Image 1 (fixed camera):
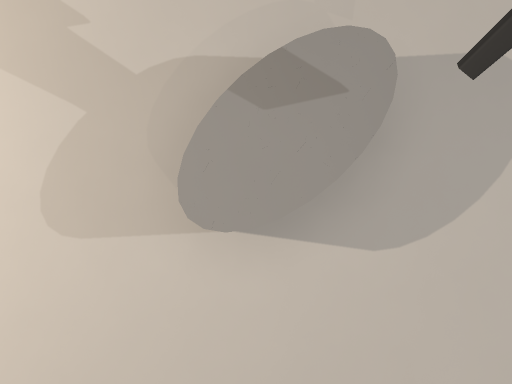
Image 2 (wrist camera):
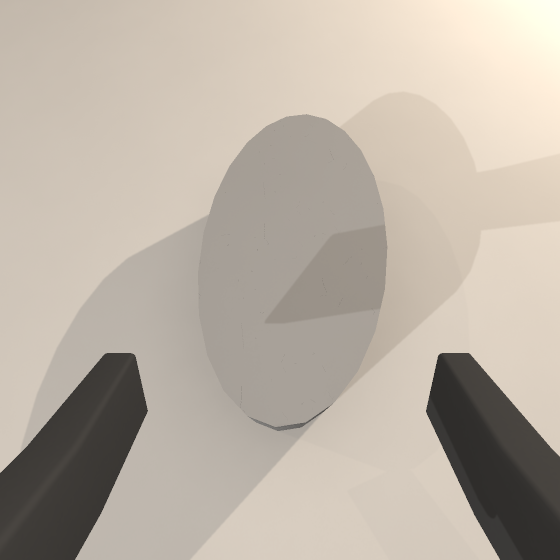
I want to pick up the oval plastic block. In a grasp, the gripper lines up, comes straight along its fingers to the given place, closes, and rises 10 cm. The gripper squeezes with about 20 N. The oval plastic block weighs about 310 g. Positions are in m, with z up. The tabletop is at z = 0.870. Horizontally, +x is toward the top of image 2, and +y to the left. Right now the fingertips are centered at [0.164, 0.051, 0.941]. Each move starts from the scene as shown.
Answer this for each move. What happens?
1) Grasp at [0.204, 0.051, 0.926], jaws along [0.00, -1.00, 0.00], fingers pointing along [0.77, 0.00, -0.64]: The fingers miss it, and close on air.
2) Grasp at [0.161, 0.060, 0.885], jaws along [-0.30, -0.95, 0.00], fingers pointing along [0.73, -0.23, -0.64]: It slips out as the fingers close.
